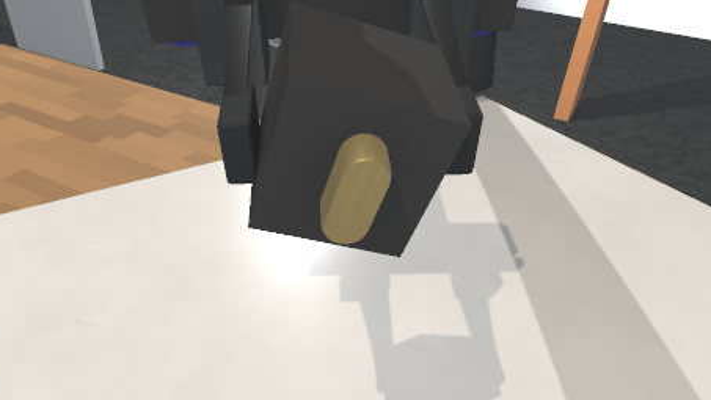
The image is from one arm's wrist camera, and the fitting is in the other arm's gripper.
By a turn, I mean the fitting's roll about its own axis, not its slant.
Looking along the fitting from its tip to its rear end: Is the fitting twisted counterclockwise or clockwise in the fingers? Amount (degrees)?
clockwise, 18°

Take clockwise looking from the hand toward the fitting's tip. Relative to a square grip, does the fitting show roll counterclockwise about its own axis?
yes

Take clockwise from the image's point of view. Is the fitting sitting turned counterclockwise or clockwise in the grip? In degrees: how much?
clockwise, 18°

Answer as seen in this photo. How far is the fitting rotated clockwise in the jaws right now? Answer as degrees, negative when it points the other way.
18
